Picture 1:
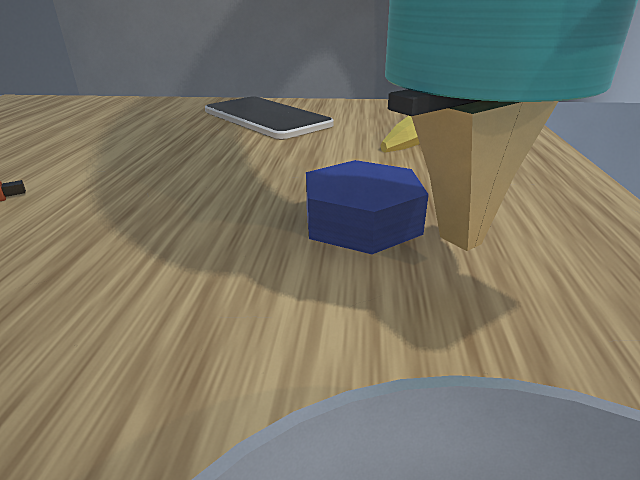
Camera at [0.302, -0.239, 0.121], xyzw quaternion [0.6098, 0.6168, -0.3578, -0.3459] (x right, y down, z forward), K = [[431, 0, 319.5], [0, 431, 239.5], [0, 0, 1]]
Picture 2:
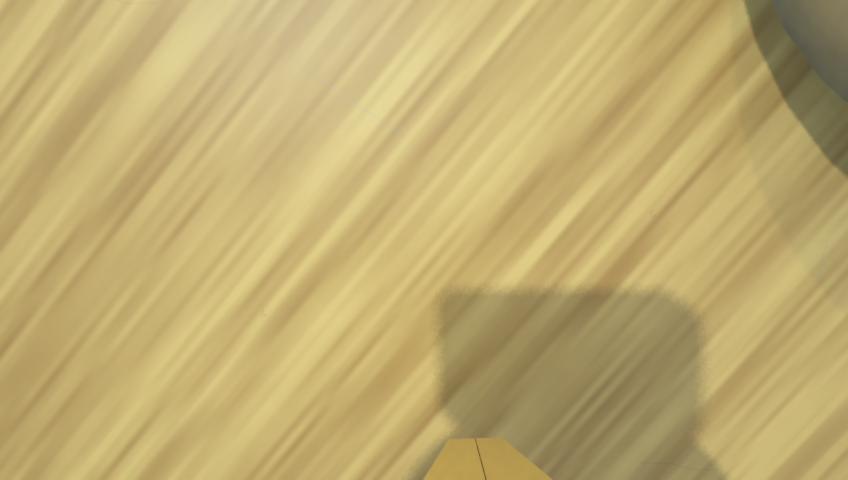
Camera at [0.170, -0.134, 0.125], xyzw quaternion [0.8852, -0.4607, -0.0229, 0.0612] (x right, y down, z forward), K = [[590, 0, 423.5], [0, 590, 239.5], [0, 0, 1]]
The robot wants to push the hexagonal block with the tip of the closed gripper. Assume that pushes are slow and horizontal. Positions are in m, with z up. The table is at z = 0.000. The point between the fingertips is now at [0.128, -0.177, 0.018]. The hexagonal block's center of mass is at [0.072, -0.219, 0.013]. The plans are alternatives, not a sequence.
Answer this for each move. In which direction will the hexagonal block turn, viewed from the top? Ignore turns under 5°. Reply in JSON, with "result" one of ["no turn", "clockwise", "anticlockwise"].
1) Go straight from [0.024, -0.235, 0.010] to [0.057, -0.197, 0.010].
{"result": "clockwise"}
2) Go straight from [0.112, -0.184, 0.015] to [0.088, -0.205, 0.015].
{"result": "no turn"}
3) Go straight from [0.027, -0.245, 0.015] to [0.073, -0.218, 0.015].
{"result": "no turn"}
